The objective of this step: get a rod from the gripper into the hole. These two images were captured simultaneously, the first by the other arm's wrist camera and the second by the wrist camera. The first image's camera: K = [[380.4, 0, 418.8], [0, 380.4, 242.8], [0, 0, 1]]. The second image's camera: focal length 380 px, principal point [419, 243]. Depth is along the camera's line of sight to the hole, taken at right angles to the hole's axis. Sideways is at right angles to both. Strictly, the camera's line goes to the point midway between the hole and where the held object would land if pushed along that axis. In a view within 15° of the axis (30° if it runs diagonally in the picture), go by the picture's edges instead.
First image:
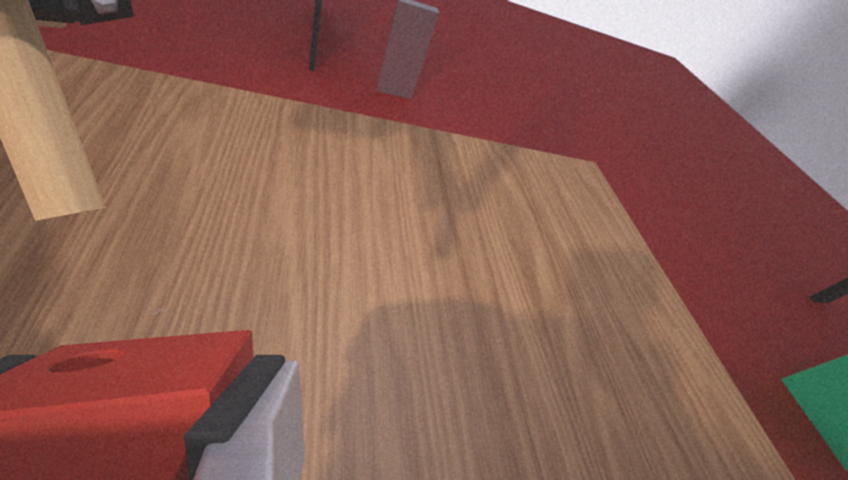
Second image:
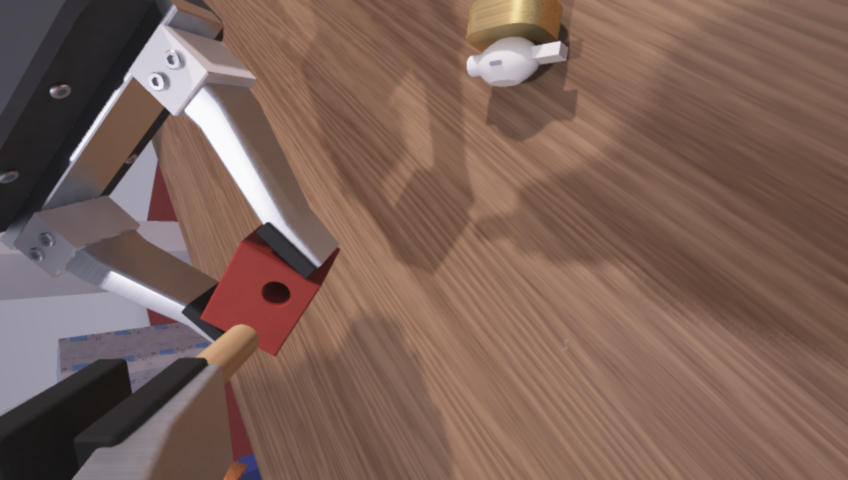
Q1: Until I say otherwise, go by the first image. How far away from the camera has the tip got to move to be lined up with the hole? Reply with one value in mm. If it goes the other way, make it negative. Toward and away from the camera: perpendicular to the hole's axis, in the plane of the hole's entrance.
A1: 0.1
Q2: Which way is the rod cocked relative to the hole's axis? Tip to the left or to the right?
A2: right
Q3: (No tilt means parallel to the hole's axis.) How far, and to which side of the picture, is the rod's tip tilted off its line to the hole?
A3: 12.3° to the right
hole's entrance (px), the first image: [87, 360]
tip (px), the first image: [72, 214]
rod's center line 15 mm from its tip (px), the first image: [35, 121]
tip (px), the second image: [242, 340]
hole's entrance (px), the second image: [276, 294]
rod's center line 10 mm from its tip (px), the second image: [224, 357]
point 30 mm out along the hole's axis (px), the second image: [235, 351]
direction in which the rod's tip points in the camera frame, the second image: [-0.01, -0.17, 0.98]
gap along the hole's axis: 25.3 mm
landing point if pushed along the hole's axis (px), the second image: [275, 294]
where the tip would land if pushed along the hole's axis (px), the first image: [87, 360]
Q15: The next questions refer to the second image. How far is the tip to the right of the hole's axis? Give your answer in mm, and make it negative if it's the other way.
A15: -0.1
